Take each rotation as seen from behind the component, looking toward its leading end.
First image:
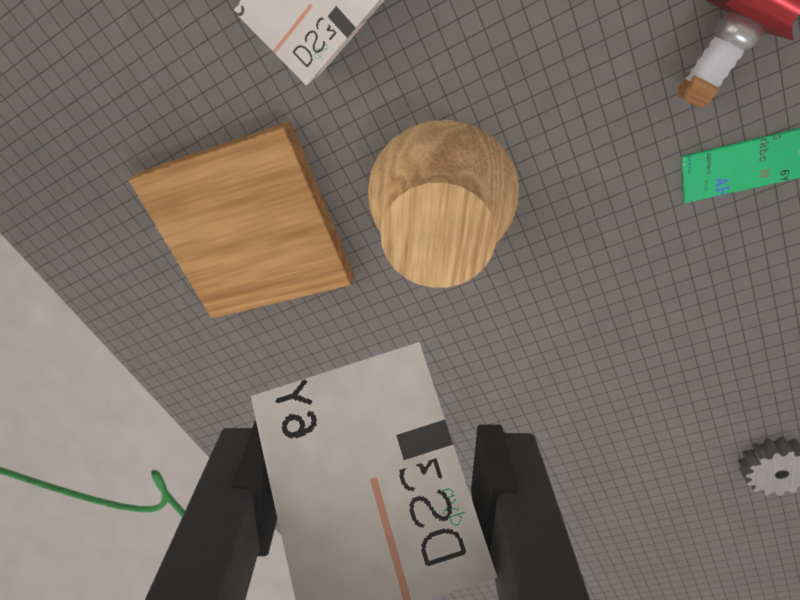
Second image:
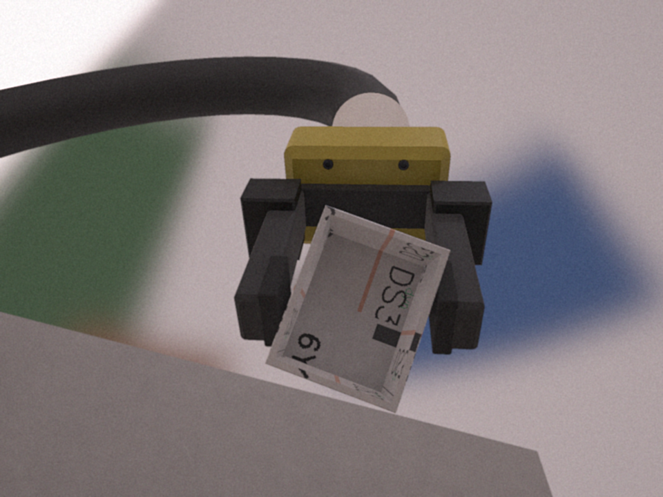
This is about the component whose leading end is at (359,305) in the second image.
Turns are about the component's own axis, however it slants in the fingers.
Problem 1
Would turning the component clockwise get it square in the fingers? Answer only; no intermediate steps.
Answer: Yes

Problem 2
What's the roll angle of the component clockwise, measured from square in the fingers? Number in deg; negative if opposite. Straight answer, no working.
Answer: -18
